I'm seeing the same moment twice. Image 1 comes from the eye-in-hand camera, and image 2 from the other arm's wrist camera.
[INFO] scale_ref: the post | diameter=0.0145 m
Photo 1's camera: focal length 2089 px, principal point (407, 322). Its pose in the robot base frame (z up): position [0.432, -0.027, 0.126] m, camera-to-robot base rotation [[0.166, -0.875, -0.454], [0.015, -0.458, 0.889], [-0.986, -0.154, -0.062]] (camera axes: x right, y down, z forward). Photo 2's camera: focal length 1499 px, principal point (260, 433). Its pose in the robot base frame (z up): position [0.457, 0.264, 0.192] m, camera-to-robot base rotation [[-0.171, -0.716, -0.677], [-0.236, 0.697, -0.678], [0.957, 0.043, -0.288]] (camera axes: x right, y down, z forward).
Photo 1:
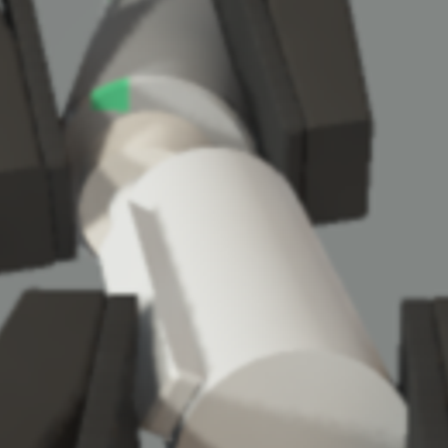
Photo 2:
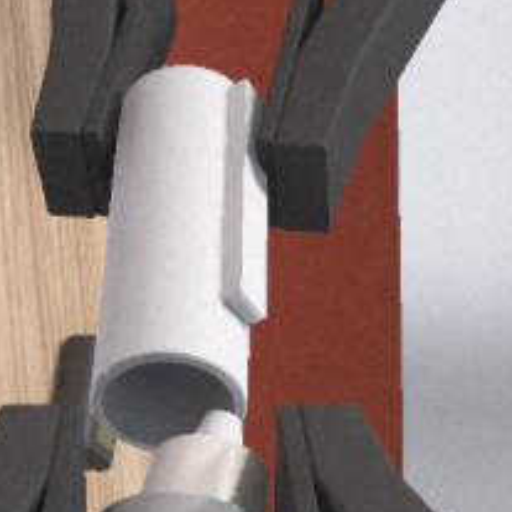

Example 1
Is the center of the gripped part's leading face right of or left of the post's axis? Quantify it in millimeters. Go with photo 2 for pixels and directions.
Left, 6 mm

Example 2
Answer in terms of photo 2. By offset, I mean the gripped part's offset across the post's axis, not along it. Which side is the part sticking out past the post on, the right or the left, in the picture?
left

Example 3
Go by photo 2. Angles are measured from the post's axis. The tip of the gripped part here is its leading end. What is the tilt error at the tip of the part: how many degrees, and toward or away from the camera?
2.7° toward the camera

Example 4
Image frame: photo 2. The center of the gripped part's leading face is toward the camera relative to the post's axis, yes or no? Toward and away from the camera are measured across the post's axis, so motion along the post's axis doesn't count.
No

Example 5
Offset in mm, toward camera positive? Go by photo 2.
-1 mm

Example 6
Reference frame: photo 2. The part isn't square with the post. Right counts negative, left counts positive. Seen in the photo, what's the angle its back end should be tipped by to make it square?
-8.6°

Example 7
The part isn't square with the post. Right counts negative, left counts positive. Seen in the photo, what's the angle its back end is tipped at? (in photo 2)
8.6°
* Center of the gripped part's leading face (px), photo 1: (210, 237)
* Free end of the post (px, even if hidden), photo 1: (142, 234)
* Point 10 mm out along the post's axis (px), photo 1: (135, 270)
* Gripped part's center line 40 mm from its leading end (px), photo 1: (276, 409)
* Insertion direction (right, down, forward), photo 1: [-0.05, -0.36, 0.93]
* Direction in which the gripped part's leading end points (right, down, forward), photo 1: [-0.21, -0.36, 0.91]
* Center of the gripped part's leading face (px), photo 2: (168, 406)
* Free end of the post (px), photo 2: (222, 423)
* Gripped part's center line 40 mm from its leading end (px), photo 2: (183, 168)
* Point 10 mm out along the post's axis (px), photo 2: (237, 355)
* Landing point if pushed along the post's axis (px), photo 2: (166, 416)
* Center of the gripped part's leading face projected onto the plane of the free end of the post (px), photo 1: (211, 232)

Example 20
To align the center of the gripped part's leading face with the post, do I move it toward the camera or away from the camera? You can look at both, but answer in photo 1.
Away
